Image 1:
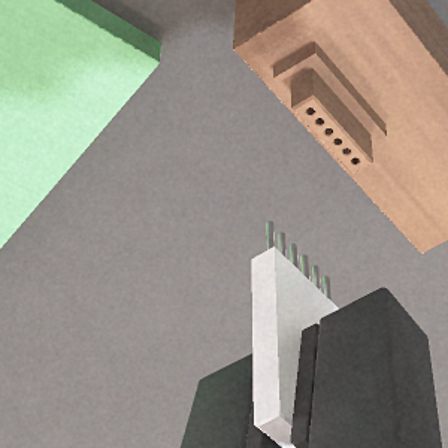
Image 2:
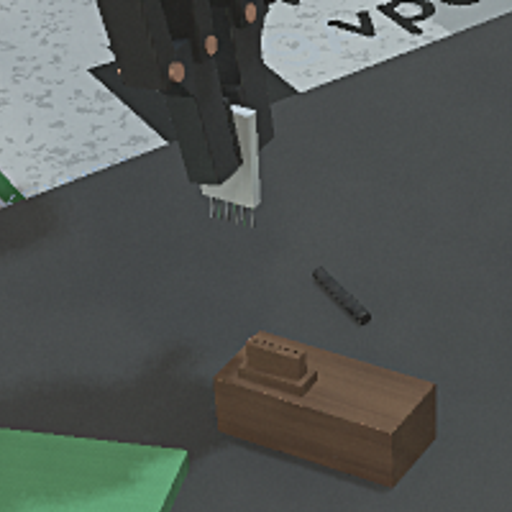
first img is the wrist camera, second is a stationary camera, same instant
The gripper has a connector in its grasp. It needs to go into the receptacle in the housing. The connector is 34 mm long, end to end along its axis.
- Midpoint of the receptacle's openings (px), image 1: (333, 137)
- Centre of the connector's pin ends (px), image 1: (298, 251)
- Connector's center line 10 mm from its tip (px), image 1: (301, 305)
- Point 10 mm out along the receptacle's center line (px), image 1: (335, 177)
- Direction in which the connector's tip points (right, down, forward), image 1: [-0.10, -0.65, 0.75]
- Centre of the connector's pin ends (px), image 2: (232, 221)
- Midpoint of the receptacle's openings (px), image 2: (275, 345)
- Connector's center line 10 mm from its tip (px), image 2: (230, 188)
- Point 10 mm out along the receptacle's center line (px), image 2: (273, 315)
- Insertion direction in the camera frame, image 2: [0.04, 0.70, 0.71]
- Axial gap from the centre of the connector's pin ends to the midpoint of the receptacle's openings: 36.3 mm
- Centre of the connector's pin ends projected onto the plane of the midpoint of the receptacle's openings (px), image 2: (242, 334)
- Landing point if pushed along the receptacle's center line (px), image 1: (295, 90)
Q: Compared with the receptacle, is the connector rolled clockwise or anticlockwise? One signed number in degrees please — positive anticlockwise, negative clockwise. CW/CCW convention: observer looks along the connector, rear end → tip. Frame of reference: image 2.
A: 0
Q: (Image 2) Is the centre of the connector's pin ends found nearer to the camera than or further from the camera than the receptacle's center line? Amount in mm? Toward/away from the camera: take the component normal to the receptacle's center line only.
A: 6.8 mm further
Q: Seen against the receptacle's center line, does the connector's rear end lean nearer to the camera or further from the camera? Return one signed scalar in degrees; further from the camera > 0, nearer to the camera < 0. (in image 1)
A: -1
